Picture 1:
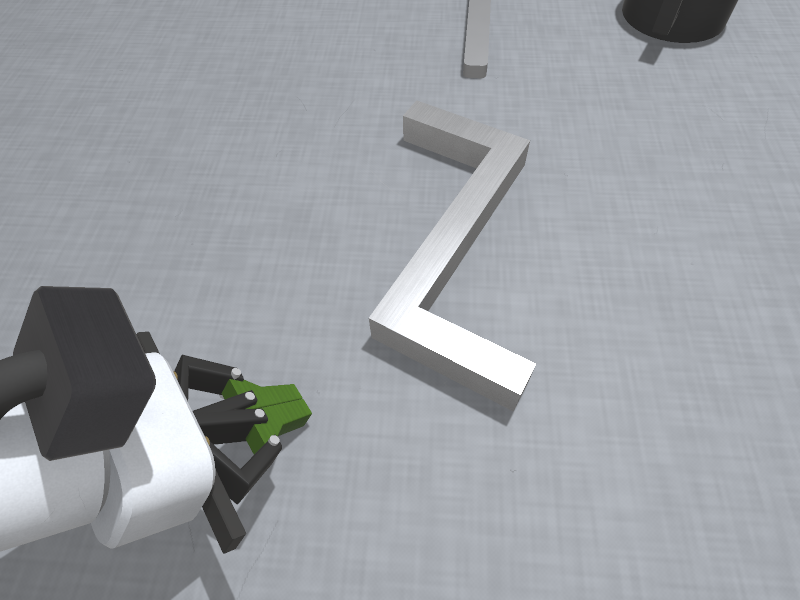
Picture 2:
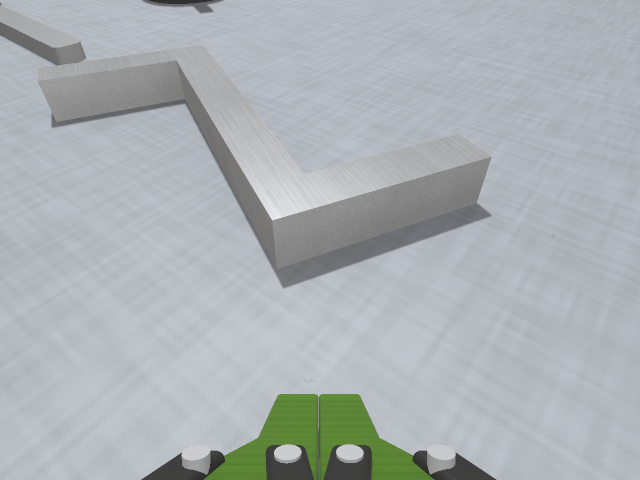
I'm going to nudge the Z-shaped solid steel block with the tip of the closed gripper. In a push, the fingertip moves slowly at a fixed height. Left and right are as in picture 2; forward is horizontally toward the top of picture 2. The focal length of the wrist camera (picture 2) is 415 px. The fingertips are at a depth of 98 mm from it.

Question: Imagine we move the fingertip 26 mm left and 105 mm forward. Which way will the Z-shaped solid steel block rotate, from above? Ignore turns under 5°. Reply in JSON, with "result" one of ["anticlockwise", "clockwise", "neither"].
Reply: {"result": "neither"}

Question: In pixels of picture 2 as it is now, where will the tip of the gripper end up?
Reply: (256, 170)

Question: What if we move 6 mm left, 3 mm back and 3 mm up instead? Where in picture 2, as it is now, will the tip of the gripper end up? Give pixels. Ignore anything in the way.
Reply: (293, 422)

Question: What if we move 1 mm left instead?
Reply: (316, 416)

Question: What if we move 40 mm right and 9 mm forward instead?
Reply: (477, 382)
